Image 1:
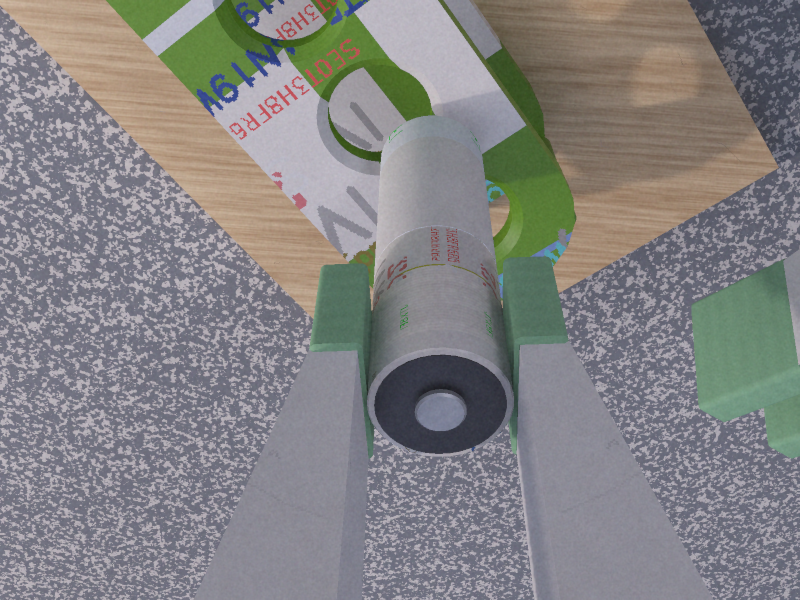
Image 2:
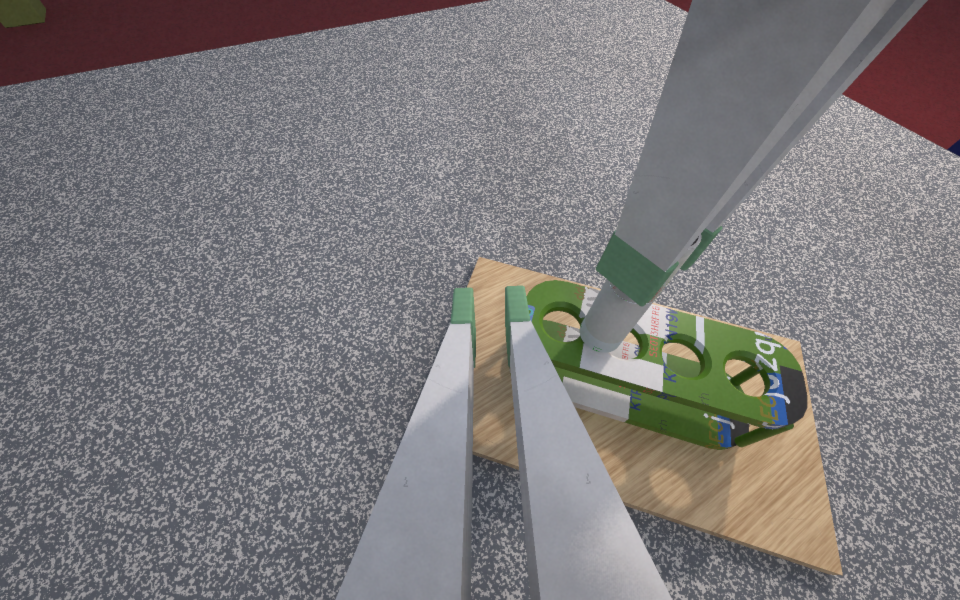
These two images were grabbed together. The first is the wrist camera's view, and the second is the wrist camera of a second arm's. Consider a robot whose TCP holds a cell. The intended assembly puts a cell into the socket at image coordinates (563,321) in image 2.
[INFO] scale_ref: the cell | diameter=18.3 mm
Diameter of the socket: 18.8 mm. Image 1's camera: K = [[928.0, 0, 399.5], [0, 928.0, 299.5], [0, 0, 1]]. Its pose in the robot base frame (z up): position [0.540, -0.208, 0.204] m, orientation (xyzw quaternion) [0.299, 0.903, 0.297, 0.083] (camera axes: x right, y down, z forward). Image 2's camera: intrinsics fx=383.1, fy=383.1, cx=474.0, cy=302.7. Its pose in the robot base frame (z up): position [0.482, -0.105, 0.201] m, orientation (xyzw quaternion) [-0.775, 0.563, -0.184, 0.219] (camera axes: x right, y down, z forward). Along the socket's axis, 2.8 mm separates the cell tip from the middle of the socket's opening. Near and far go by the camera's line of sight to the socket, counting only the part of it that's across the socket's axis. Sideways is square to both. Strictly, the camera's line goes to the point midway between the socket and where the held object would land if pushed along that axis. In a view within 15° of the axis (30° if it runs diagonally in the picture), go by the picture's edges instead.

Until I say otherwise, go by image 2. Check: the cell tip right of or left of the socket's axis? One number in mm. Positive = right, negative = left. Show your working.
Tip at (599, 334), socket at (563, 321)
Gap along the axis ≈ 2.8 mm
Pushed straight in, it lands at (597, 337)
Its miss has a component of 37.6 px right
Scale that way ≈ 2.29 px/mm
Offset = 37.6 / 2.29 = 16.4 mm
So: 16.4
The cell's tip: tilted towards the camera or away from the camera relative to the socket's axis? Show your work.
If it were straight, the cell would be seen about 35° from end-on
It's seen about 37° from end-on
Its rear end leans 37 - 35 = 2° away from the camera, so its tip points towards the camera
So: towards
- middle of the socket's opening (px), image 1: (464, 223)
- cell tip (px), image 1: (431, 161)
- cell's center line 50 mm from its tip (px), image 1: (437, 332)
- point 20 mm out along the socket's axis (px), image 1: (474, 282)
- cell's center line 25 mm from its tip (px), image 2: (621, 302)
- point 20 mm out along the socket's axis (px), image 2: (574, 297)
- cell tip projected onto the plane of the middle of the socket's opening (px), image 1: (430, 154)
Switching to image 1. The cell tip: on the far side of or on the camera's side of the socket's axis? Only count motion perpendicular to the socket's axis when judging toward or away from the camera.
camera's side
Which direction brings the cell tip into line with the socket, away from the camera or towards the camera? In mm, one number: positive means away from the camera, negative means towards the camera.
15.8
